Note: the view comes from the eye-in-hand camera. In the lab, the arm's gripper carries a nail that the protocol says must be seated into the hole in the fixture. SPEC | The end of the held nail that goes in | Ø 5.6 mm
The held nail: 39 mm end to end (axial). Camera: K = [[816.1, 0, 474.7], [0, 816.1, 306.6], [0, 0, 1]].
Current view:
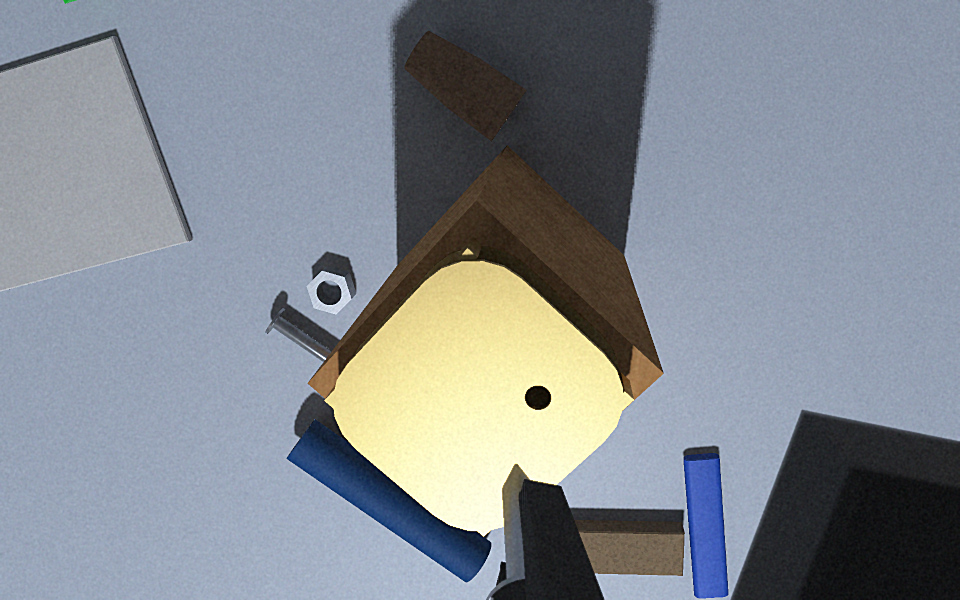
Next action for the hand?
Tilt the nail's rear end 6° to the left, pivoting on its tip. Shift the nail 3.3 mm to the right and 6.0 mm away from the viewer. Then slide it straight in.
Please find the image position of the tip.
(516, 465)
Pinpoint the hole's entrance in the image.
(538, 397)
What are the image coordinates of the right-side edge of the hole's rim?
(551, 398)
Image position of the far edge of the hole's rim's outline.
(537, 410)
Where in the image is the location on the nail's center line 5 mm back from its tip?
(517, 480)
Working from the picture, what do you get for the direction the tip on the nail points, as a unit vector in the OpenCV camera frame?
[0.00, -0.32, 0.95]
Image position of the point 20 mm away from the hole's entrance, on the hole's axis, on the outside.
(535, 436)
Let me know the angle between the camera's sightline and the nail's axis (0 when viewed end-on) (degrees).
30°
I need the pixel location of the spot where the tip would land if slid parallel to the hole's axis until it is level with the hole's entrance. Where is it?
(525, 372)
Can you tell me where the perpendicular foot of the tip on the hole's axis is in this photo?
(532, 497)
